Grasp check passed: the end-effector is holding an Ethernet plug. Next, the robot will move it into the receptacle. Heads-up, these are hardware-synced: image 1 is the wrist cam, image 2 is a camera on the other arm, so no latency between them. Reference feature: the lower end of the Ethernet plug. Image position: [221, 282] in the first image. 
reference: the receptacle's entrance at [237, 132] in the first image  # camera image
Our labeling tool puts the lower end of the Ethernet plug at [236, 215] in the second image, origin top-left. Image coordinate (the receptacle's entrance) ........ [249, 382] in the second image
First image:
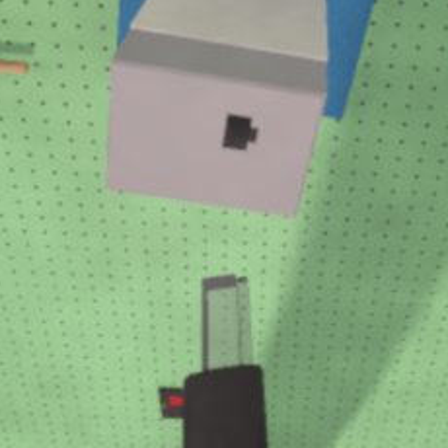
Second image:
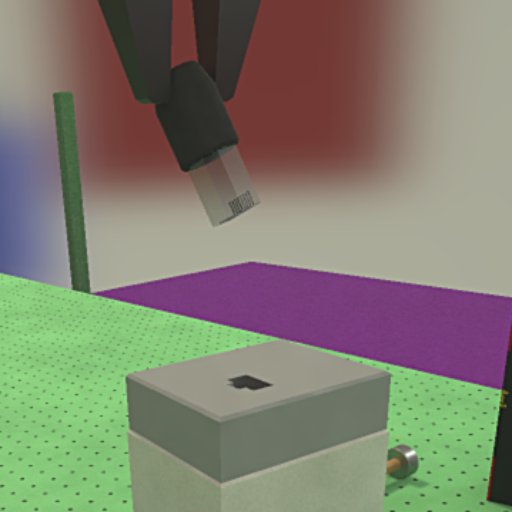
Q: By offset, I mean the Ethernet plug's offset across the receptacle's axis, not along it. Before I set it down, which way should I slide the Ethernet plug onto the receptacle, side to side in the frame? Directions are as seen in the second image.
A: Right
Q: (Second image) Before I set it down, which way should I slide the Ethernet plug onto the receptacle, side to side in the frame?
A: Right
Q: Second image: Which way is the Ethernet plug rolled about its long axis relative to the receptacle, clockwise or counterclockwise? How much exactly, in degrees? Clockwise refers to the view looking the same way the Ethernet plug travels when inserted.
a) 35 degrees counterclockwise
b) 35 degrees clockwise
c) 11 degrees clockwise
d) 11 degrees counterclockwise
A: d
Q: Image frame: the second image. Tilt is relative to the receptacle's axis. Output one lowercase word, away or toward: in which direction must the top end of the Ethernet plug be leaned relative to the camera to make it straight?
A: toward
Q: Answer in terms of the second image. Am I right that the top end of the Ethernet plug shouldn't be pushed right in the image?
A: No
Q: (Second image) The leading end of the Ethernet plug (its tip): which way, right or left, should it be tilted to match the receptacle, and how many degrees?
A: Left, 24°
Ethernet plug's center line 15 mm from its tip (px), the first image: [223, 371]
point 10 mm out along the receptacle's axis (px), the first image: [231, 158]
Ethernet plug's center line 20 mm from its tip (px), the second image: [202, 137]
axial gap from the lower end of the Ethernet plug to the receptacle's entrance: 43 mm
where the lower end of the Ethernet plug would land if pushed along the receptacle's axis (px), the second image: [238, 383]
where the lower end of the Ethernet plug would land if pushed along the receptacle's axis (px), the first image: [246, 138]
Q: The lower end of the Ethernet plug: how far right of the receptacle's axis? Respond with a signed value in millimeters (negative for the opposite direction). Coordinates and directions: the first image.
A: 3
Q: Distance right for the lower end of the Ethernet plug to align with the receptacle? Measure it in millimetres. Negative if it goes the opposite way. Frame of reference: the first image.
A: -3
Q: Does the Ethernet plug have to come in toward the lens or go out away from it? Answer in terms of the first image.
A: in
